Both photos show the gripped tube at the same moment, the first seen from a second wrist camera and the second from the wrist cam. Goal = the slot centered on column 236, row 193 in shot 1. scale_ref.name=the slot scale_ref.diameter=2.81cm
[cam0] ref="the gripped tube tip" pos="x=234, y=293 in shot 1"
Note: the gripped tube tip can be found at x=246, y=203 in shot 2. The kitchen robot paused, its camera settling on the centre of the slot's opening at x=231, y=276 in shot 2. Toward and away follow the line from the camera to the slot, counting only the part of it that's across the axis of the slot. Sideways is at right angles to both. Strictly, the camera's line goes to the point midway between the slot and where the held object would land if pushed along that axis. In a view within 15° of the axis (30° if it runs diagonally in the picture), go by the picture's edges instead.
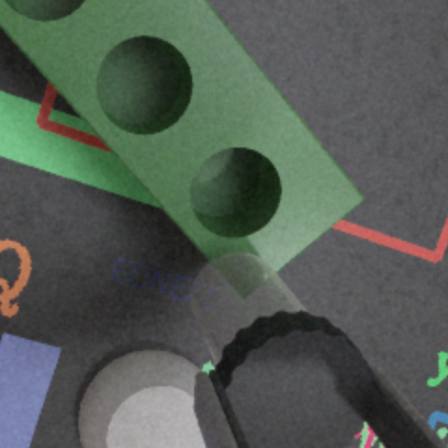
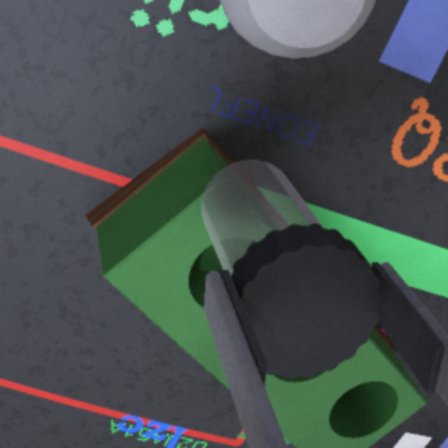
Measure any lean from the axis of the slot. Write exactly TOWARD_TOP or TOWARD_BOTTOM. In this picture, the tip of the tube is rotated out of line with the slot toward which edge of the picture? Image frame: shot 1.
TOWARD_TOP

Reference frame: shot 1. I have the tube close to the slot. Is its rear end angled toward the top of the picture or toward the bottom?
Bottom

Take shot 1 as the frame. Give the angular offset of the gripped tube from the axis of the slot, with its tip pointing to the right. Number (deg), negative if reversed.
-1

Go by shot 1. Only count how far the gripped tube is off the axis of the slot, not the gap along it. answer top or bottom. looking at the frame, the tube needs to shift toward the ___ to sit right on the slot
top

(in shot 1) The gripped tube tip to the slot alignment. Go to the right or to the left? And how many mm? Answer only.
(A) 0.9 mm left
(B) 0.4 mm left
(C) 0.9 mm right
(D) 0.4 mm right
C
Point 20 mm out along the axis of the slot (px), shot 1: x=250, y=207
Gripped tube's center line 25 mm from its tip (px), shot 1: x=255, y=328
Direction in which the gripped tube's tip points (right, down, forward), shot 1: [-0.09, -0.30, 0.95]
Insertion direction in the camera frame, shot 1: [-0.06, -0.27, 0.96]
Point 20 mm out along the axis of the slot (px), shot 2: x=246, y=310
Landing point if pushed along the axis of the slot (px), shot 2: x=240, y=191
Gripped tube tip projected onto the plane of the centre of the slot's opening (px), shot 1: x=229, y=285

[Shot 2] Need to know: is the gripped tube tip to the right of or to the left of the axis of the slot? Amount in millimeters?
14.0 mm right

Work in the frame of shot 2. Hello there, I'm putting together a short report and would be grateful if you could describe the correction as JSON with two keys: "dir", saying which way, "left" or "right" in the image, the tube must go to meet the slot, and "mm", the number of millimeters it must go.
{"dir": "left", "mm": 14.0}
